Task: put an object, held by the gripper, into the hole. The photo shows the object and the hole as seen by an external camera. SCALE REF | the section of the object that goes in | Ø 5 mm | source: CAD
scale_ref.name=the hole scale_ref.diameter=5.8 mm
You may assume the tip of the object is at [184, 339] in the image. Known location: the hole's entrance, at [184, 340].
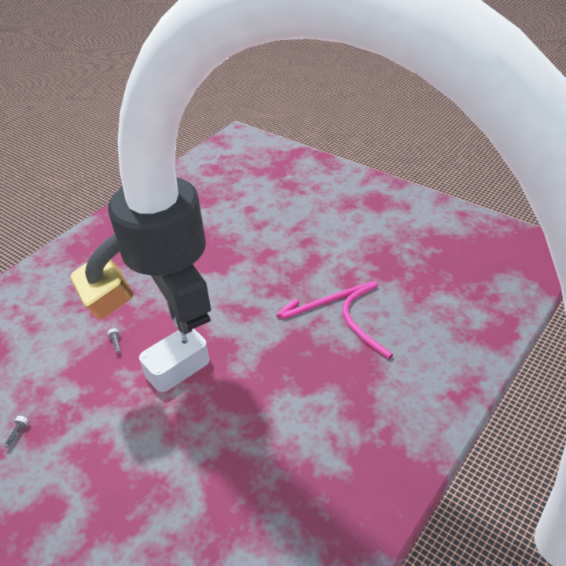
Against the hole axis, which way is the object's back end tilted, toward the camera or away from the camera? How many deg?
Unclear from this view: somewhere between 13 degrees toward and 31 degrees away. A closer look or another angle would help.

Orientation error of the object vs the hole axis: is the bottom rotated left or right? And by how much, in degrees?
Can't tell exactly from this view: probably between 27 degrees left and 5 degrees right. A closer look or another angle would help.
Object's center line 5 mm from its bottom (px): [183, 336]
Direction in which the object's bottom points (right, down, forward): [0.05, 0.73, 0.68]
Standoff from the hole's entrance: 0.0019 m
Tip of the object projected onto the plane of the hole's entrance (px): [185, 340]
